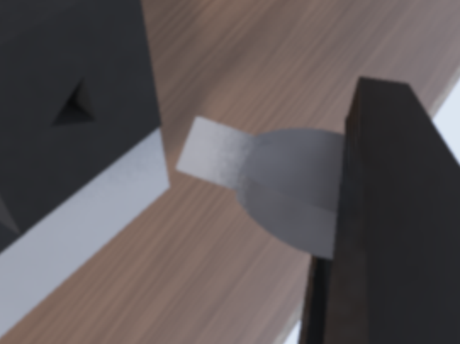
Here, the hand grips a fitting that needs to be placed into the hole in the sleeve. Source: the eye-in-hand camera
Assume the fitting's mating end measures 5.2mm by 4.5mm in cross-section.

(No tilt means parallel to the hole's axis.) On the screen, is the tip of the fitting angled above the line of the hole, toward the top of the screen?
No
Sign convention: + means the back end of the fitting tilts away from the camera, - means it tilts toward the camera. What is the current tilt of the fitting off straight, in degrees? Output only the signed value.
+13
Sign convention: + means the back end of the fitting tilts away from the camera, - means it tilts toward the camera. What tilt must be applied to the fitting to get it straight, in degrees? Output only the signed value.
-13
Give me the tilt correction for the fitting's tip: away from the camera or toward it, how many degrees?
Away from the camera, 13°
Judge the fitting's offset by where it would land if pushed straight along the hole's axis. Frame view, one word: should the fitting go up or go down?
down
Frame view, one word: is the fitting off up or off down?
up
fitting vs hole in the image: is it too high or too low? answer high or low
high
